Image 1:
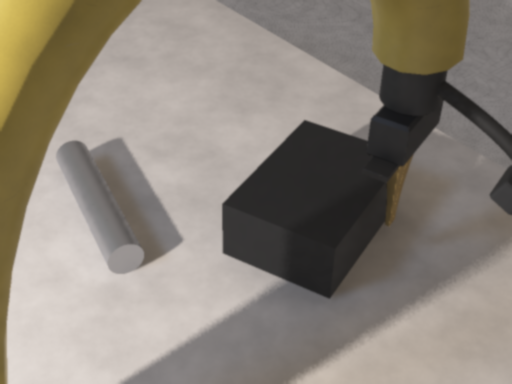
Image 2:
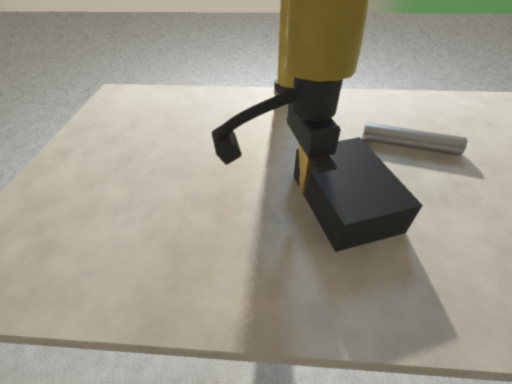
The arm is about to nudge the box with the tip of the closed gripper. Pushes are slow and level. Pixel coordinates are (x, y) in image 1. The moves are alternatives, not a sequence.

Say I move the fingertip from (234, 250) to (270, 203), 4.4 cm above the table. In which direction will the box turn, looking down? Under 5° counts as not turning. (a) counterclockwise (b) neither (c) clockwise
c

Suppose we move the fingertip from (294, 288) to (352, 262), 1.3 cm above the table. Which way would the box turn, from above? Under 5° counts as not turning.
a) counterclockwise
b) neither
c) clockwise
a

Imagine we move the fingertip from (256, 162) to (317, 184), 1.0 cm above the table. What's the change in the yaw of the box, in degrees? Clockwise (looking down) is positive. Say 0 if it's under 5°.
16

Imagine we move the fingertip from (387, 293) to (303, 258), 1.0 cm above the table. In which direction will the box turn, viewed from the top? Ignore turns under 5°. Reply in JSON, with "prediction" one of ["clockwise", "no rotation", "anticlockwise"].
{"prediction": "clockwise"}
